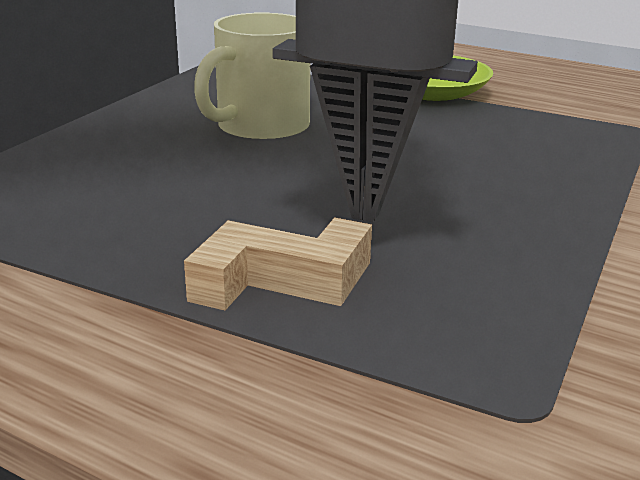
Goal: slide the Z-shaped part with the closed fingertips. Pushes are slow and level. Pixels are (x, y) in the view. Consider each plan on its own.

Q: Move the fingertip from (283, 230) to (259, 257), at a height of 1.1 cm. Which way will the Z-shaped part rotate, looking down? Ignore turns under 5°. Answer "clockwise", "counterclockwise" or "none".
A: counterclockwise

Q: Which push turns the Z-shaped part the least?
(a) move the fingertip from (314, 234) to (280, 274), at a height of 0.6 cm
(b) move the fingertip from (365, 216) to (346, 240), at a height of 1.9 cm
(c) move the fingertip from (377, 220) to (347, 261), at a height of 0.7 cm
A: (a)

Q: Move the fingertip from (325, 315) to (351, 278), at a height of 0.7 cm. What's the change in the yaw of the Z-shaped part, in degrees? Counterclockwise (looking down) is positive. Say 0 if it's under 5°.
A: 25

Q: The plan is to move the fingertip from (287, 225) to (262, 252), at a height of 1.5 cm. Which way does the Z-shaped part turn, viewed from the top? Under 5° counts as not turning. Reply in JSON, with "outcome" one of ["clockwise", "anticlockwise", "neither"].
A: {"outcome": "anticlockwise"}

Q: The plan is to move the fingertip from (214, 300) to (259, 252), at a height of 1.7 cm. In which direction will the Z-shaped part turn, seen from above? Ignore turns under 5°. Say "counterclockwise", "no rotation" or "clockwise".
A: clockwise

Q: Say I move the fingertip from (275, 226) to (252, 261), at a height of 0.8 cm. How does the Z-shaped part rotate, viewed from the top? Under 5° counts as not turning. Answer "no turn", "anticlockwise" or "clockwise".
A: anticlockwise

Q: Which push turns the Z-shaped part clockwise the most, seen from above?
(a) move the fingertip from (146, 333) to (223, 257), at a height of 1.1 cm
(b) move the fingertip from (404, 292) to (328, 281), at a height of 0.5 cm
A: (a)

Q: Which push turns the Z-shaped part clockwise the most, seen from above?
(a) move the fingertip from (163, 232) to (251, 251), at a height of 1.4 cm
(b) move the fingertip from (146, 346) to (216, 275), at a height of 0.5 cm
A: (b)
